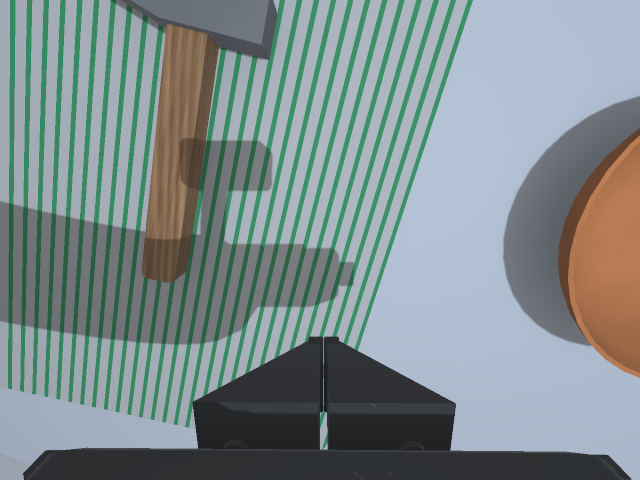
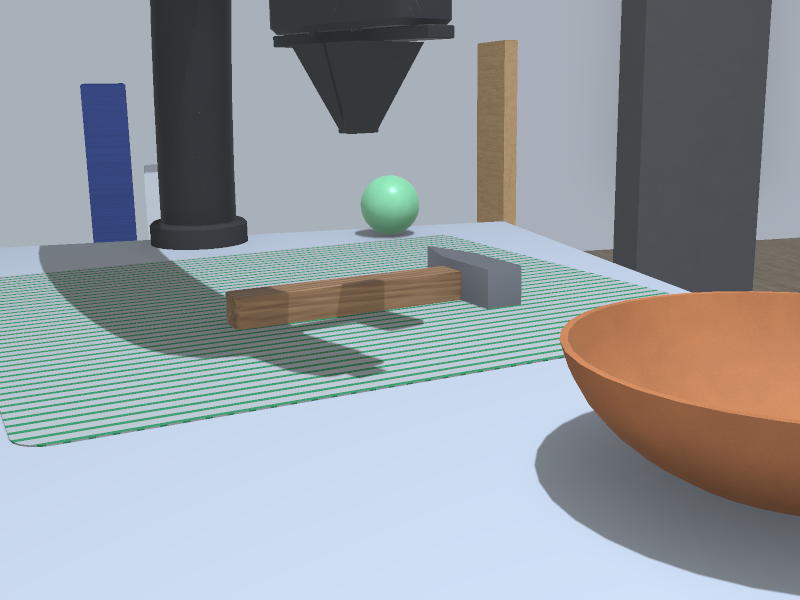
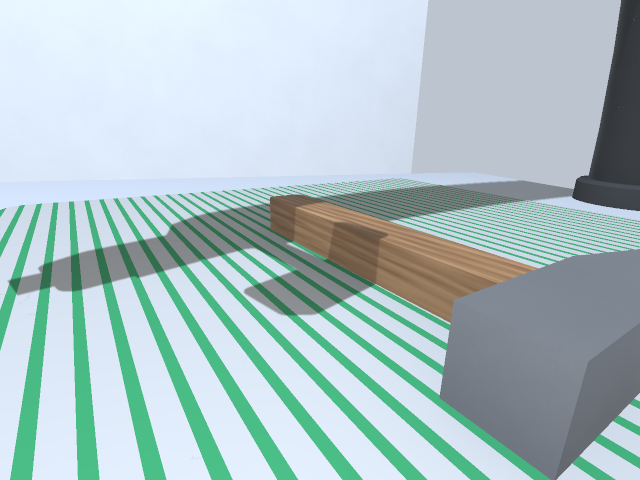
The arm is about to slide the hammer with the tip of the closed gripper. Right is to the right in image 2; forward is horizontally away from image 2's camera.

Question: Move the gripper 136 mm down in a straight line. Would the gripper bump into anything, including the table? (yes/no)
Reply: yes
